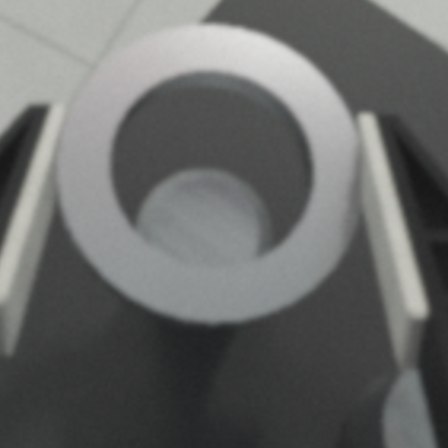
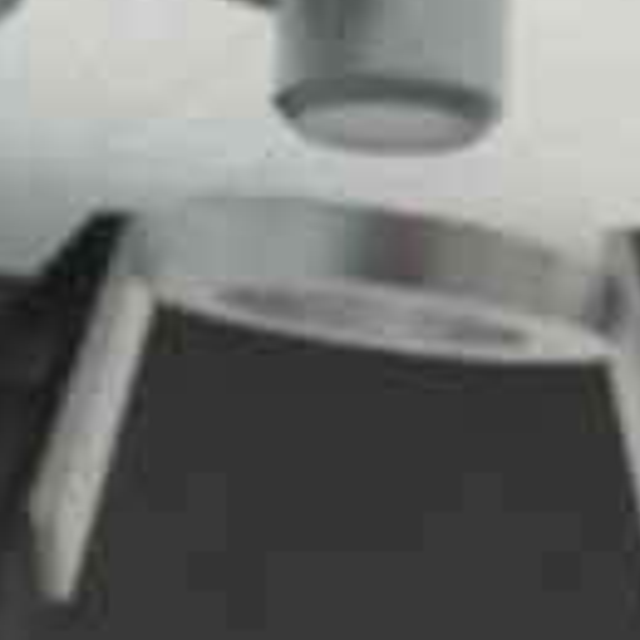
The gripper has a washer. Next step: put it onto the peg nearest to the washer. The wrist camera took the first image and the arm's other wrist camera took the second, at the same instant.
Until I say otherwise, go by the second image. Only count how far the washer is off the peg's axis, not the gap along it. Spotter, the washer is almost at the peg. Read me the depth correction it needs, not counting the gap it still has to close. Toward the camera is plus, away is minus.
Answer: +5.5 mm
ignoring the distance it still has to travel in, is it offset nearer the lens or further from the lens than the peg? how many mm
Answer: further from the lens, 5.5 mm
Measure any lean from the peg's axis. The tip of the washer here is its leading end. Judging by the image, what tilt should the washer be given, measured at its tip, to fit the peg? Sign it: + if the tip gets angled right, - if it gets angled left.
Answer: -5°
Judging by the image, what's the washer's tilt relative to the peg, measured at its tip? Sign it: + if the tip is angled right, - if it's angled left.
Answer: 5°
